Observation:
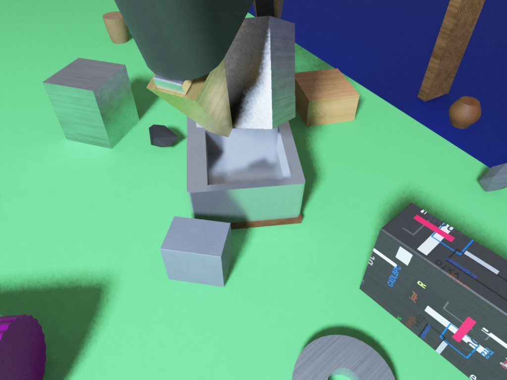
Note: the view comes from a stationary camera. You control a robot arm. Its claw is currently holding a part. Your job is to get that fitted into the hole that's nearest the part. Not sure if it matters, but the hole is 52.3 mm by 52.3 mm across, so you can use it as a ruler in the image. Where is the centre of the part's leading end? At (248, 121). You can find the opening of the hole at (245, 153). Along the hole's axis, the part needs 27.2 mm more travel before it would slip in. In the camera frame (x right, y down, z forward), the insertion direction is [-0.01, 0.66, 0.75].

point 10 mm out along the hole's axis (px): (245, 141)
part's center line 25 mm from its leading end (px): (246, 79)

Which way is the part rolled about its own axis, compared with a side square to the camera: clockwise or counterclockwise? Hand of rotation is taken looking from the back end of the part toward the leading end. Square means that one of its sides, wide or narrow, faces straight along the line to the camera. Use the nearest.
clockwise

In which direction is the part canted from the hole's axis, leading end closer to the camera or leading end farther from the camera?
closer

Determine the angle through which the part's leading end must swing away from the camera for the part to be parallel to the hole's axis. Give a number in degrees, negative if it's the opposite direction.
29.9
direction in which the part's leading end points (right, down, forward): [0.04, 0.95, 0.32]

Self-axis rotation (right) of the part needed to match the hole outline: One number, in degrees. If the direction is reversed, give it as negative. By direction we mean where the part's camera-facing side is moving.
27.3
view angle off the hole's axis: 47.3°
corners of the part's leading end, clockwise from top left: (196, 127), (230, 116), (295, 117), (272, 129)

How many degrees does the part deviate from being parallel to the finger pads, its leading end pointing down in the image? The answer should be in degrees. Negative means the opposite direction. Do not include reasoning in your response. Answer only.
43.9

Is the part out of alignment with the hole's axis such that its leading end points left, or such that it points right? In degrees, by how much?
2.3° right

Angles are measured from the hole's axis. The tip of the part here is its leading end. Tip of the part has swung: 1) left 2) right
2
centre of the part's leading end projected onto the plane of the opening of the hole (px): (248, 154)
